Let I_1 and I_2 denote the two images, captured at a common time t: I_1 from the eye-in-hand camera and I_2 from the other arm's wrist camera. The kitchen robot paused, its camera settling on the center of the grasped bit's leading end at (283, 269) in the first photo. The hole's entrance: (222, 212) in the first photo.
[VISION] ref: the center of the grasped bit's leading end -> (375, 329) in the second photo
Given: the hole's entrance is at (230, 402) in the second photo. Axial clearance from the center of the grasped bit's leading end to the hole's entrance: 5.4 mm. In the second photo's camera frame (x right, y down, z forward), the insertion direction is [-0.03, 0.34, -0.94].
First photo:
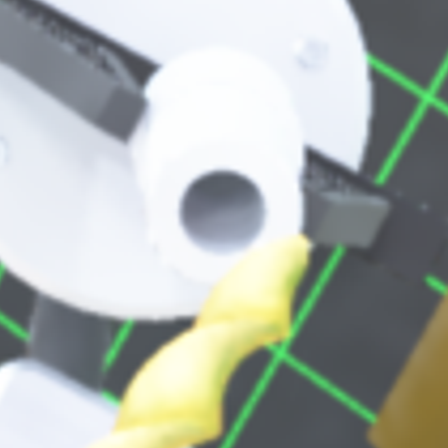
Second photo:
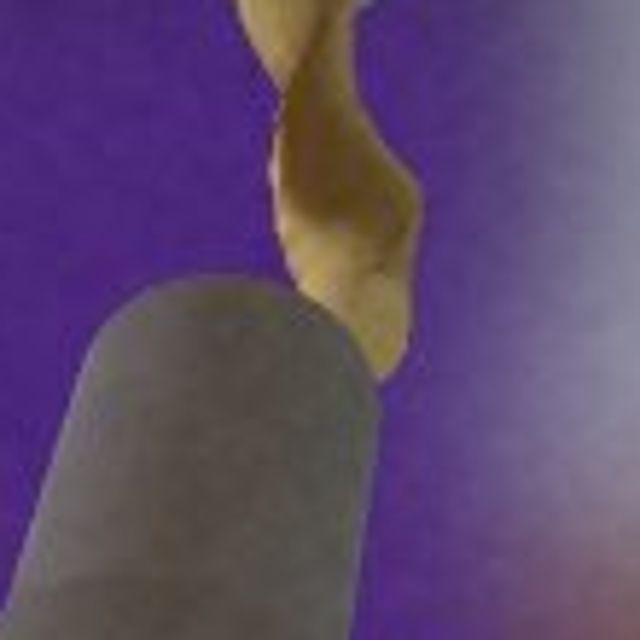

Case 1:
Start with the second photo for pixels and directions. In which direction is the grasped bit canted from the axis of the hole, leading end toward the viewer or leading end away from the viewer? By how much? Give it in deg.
13 degrees away

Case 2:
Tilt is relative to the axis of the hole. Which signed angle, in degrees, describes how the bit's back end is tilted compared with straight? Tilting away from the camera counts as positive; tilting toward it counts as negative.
-13°

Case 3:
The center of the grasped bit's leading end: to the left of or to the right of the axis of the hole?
Right

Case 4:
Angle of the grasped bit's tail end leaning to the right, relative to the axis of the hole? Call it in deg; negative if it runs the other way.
-16

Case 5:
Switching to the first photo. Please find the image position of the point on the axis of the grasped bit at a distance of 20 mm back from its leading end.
(209, 364)

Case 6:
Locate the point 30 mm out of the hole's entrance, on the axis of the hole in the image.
(230, 307)

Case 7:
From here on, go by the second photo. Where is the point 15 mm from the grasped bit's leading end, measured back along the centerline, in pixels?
(330, 119)

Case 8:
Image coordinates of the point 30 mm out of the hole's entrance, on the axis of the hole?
(297, 111)

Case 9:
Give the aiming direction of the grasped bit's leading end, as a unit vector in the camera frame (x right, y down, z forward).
[0.19, 0.58, -0.79]

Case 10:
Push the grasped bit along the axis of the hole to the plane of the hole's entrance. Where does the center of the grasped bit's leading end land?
(365, 390)

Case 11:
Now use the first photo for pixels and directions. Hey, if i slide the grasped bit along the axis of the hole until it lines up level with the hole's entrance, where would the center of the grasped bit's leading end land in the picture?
(280, 253)
